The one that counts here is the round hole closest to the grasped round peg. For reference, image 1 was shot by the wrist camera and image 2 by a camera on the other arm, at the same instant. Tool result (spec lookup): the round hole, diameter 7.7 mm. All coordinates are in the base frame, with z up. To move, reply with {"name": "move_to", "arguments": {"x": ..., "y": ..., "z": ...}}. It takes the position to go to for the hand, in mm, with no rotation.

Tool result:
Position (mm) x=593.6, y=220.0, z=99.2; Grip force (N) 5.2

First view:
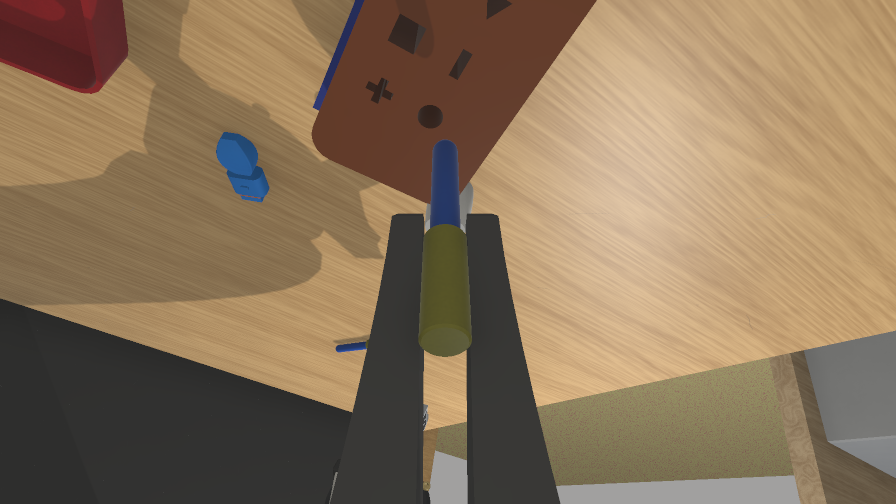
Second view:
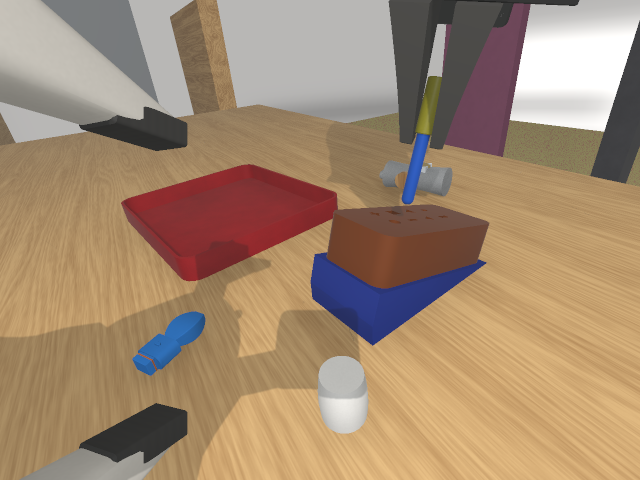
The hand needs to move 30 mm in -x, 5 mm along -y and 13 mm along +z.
{"name": "move_to", "arguments": {"x": 563.6, "y": 215.0, "z": 112.2}}
